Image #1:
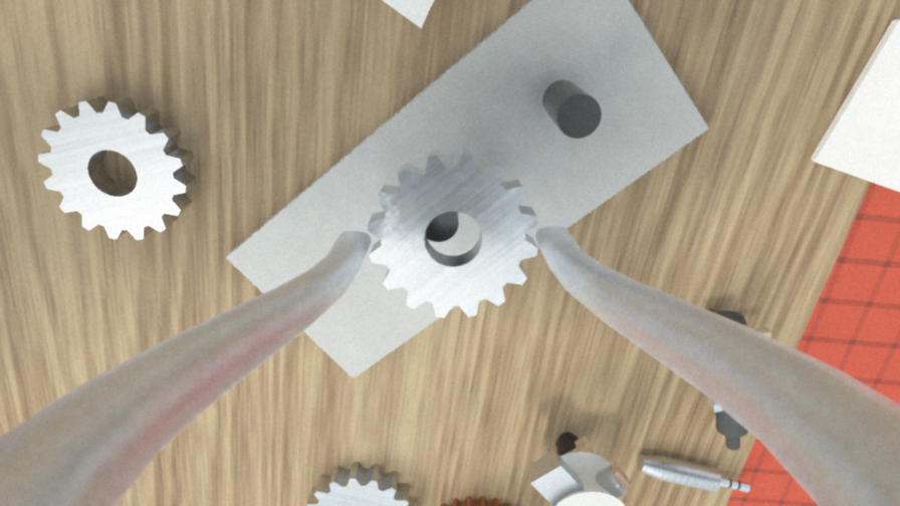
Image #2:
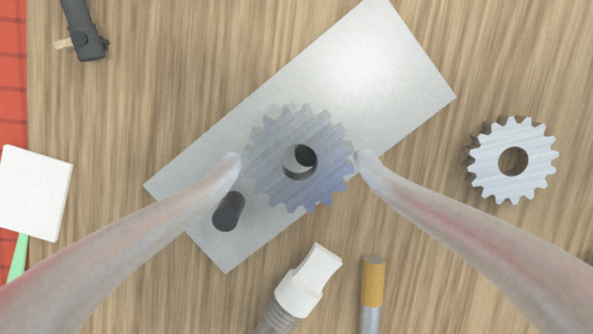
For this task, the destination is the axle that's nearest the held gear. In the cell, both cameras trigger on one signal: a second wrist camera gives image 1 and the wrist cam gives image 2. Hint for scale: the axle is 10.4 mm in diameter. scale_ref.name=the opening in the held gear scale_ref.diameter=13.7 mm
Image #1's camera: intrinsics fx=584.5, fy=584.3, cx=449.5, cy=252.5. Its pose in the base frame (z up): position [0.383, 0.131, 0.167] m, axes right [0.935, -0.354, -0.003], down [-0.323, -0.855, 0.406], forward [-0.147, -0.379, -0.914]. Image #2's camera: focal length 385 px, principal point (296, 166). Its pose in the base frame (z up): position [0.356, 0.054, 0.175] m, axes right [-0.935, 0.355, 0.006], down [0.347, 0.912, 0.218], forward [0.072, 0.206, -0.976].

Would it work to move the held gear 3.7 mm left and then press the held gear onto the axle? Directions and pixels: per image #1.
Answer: Not yet. Swing the held gear's back end 6° to the far side, pivoting on its leading end. Then make that move, and push it straight on.
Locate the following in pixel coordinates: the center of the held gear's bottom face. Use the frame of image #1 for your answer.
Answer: (452, 229)
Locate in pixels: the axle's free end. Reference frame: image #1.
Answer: (438, 223)
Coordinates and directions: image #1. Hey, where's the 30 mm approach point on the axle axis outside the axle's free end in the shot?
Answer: (435, 275)
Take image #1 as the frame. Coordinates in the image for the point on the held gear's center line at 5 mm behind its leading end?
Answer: (453, 235)
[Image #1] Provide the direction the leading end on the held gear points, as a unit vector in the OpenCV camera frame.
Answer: [0.00, -0.31, 0.95]
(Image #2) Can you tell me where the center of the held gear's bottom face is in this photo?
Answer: (298, 155)
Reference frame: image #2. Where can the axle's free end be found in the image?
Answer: (308, 153)
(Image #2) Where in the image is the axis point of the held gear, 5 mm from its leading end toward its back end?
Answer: (298, 159)
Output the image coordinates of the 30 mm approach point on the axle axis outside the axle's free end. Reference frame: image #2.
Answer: (311, 171)
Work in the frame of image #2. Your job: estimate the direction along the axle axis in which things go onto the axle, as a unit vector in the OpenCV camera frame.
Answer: [-0.01, -0.22, 0.98]
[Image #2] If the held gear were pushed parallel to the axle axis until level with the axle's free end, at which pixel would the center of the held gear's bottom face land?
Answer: (298, 153)
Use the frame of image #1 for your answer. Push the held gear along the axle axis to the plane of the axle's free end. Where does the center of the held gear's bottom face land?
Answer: (452, 223)
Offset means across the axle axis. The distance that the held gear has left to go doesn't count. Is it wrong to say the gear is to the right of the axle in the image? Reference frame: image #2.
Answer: Yes
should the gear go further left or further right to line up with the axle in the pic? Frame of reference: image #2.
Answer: further right
